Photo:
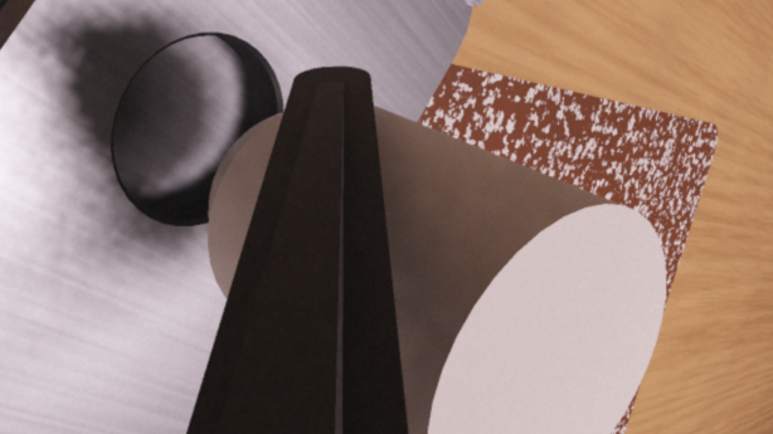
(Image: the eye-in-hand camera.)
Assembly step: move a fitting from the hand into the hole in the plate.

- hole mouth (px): x=205, y=132
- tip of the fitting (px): x=286, y=193
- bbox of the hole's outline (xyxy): [115, 37, 280, 222]

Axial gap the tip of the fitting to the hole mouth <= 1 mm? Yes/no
no
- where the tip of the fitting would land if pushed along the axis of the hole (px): x=224, y=163
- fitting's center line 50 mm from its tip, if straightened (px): x=571, y=333

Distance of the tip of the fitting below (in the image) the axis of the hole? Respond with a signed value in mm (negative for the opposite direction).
3.3

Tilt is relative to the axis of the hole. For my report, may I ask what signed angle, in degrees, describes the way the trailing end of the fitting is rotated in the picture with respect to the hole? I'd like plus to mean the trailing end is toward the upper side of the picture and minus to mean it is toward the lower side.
-4°

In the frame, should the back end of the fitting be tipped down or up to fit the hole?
up

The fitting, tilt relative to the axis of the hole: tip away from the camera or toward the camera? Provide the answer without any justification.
away

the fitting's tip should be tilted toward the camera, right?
yes

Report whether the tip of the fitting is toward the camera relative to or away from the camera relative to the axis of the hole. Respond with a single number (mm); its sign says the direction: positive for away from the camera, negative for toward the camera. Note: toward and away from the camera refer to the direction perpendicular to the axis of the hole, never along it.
6.5

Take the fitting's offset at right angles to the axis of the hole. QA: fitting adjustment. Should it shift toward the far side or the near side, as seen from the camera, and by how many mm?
Near side, 6.5 mm
